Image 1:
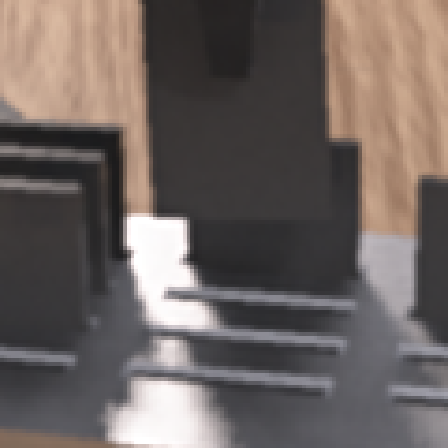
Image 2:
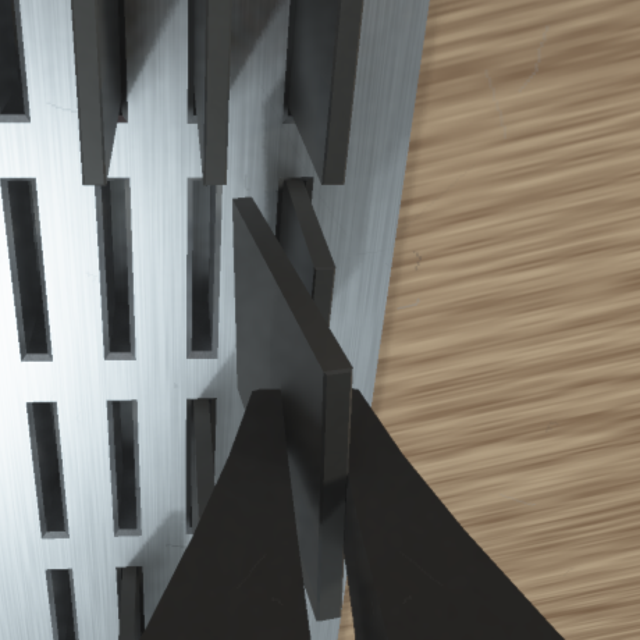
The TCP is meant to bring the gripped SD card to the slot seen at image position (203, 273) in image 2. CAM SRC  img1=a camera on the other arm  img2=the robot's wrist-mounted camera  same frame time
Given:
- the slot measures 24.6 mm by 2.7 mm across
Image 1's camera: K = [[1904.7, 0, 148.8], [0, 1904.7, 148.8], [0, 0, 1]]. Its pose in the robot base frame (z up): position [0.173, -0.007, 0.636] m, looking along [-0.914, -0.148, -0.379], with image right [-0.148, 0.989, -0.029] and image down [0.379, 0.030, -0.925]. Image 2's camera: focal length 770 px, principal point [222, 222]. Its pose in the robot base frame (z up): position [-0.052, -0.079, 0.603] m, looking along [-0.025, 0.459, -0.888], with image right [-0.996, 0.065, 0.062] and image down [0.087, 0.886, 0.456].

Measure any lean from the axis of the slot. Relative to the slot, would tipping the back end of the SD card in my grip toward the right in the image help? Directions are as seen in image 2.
No
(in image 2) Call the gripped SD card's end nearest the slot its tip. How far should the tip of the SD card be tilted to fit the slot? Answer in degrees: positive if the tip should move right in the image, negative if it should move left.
+7°
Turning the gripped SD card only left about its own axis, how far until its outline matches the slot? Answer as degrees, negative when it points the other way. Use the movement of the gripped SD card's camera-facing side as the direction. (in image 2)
-3
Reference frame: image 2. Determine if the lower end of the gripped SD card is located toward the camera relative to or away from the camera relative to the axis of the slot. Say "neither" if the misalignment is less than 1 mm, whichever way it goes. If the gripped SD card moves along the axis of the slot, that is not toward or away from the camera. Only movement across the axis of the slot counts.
toward
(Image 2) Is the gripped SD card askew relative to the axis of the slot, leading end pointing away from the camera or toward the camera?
away
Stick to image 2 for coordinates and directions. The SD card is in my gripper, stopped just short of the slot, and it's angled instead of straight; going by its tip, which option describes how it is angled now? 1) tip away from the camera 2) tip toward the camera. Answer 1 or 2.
1
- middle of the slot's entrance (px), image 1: [258, 300]
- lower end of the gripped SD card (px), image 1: [242, 218]
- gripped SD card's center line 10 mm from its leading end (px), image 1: [238, 146]
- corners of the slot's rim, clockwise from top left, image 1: [170, 288], [352, 303], [349, 313], [165, 297]
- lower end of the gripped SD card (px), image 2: [243, 296]
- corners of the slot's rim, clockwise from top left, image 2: [193, 182], [216, 182], [212, 354], [191, 354]
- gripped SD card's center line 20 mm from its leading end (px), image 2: [291, 407]
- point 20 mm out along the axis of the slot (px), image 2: [211, 375]
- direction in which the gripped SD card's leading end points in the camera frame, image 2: [-0.18, -0.40, 0.90]
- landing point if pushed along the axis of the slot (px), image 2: [236, 253]
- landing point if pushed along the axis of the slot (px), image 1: [243, 285]
